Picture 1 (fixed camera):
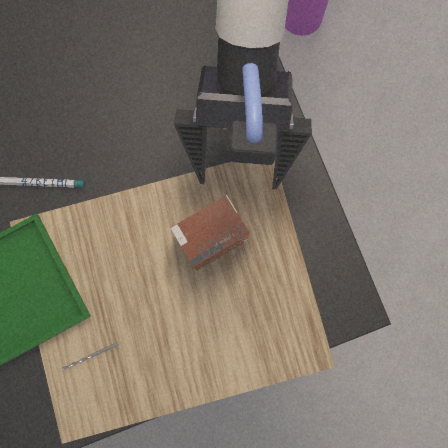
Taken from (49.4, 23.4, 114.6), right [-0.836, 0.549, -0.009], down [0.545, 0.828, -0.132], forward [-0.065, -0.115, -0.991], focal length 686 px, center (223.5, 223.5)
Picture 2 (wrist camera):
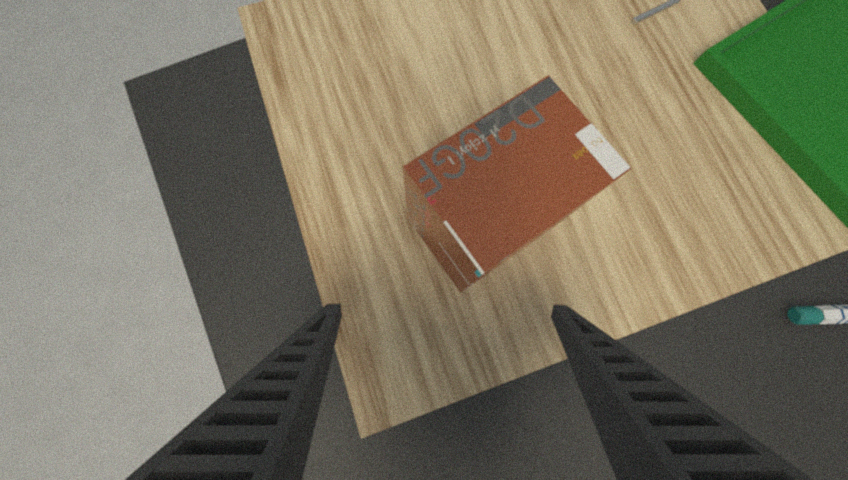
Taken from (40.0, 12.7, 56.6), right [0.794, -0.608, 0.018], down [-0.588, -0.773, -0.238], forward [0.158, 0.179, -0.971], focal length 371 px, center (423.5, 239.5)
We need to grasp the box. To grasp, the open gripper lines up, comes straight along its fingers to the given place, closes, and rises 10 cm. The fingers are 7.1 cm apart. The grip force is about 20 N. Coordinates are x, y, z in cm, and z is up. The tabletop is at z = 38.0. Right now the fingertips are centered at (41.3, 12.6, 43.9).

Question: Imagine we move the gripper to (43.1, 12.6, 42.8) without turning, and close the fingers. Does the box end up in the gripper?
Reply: No.

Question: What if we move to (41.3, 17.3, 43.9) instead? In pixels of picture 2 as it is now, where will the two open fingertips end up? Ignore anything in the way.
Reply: (266, 203) and (464, 205)

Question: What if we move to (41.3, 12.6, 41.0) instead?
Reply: (355, 313) and (527, 314)

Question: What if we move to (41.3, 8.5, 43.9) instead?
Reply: (415, 415) and (638, 415)

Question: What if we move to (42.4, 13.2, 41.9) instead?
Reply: (366, 283) and (545, 284)

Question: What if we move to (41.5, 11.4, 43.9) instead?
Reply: (368, 336) and (582, 337)

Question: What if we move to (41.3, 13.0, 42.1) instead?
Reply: (346, 305) and (529, 306)

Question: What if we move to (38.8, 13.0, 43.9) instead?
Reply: (271, 347) and (488, 348)

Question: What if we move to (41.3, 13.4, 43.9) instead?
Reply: (327, 290) and (536, 292)
